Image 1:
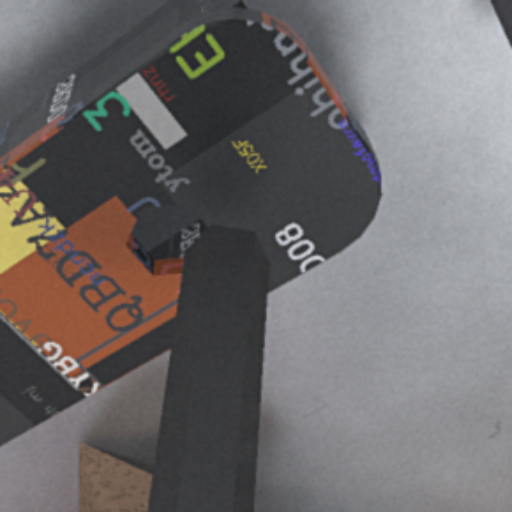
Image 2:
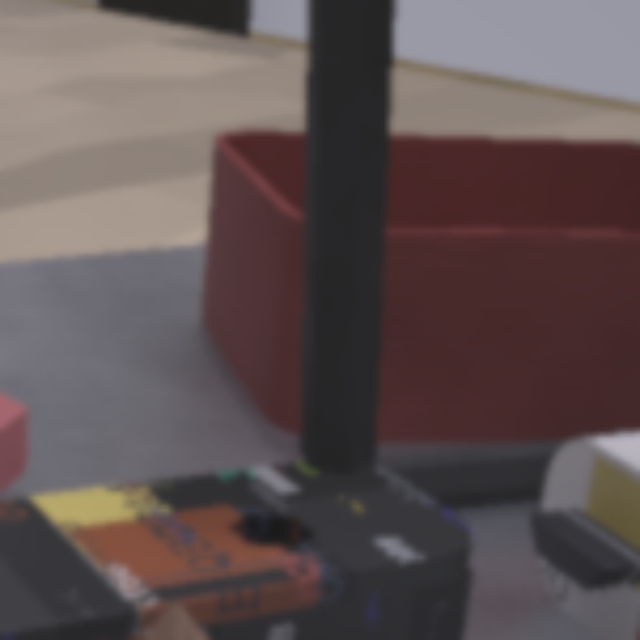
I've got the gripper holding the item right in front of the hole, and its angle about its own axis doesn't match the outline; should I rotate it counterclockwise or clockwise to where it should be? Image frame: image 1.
Rotate it 14° counterclockwise.
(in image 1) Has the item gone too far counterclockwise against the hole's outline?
No
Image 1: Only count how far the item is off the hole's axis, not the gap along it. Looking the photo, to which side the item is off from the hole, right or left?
Right
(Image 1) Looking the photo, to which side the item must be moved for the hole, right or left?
Left
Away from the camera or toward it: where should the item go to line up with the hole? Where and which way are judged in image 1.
Away from it
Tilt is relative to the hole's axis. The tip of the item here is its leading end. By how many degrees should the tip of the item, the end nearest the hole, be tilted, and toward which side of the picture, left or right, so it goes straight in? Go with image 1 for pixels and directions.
3° to the left
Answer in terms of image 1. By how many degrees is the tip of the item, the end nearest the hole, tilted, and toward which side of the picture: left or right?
3° to the right
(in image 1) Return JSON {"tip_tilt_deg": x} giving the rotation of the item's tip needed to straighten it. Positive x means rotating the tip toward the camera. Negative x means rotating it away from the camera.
{"tip_tilt_deg": -8}
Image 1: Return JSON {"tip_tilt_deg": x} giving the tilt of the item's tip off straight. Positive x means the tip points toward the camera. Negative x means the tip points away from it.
{"tip_tilt_deg": 8}
